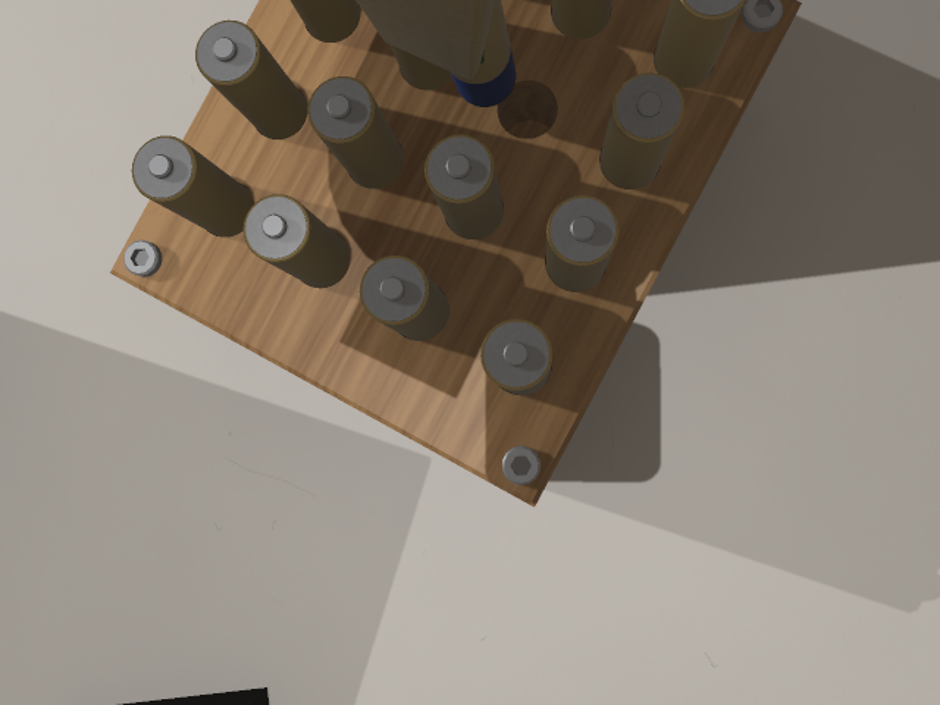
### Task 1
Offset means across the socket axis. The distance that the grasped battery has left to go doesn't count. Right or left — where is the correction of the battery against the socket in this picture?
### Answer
Right
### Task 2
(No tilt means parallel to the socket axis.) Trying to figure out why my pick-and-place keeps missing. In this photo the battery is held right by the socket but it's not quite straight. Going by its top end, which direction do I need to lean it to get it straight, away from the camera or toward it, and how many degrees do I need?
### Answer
Away from the camera, 4°
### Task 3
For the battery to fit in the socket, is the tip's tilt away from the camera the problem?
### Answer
Yes
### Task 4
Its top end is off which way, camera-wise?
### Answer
Toward the camera.
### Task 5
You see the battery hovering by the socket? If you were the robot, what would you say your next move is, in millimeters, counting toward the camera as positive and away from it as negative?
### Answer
+4.0 mm
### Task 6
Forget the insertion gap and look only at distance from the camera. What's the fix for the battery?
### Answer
Move it toward the camera.
